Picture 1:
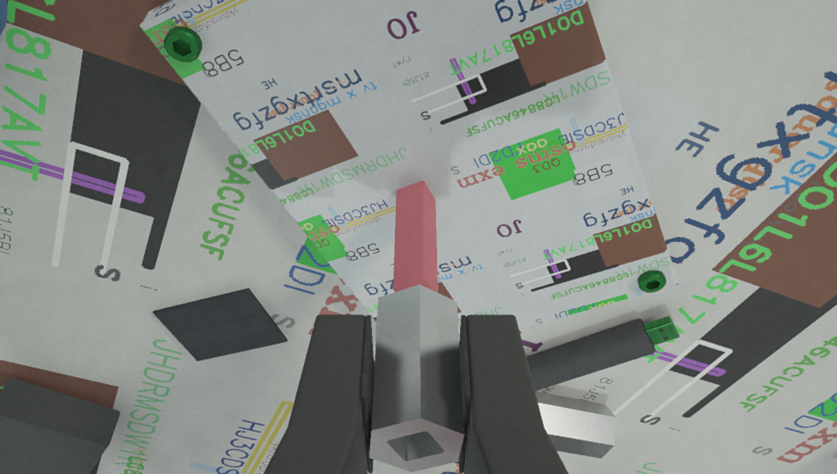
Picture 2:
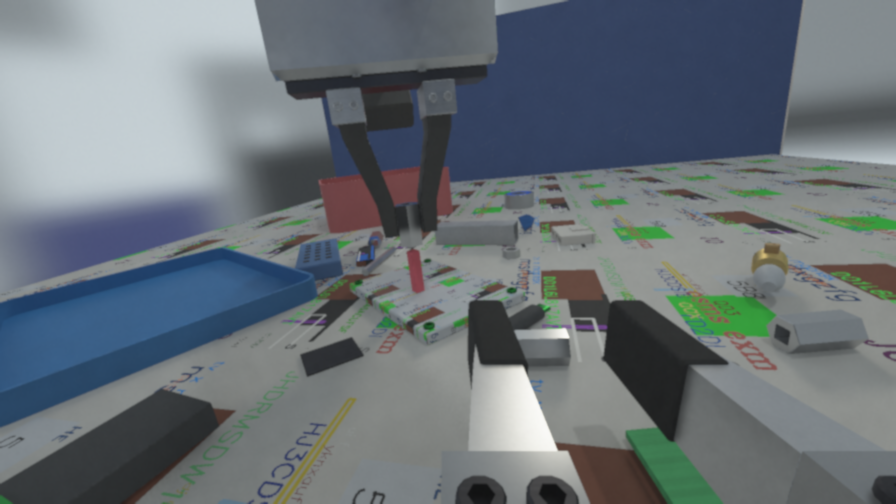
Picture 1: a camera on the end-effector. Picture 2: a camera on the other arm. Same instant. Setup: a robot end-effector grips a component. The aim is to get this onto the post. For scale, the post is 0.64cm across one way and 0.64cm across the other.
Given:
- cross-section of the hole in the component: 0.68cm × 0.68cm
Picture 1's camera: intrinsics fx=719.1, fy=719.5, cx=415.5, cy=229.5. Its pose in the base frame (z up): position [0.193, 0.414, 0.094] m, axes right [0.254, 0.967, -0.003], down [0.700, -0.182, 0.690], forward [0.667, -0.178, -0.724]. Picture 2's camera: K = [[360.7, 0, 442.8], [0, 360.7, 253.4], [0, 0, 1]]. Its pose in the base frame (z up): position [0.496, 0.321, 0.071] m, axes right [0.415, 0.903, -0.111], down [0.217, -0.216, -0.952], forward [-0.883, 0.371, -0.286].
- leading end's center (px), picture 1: (415, 313)
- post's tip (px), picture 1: (415, 296)
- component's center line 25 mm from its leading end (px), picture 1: (415, 442)
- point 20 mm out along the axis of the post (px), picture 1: (415, 392)
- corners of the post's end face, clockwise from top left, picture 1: (395, 291), (423, 283), (435, 301), (408, 309)
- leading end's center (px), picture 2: (412, 244)
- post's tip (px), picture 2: (412, 250)
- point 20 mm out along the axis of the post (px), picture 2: (408, 219)
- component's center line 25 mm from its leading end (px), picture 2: (406, 205)
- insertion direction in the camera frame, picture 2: [0.11, 0.95, 0.29]
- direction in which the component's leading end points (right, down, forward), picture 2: [0.11, 0.95, 0.28]
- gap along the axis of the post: 3.9 mm
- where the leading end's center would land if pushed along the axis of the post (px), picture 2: (412, 250)
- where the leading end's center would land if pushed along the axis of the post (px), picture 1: (415, 296)

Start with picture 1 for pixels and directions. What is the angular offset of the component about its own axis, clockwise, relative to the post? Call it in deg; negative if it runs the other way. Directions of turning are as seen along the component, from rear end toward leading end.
0.0

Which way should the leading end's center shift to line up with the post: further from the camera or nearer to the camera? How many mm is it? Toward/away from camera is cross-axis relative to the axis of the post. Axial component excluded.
0.0 mm
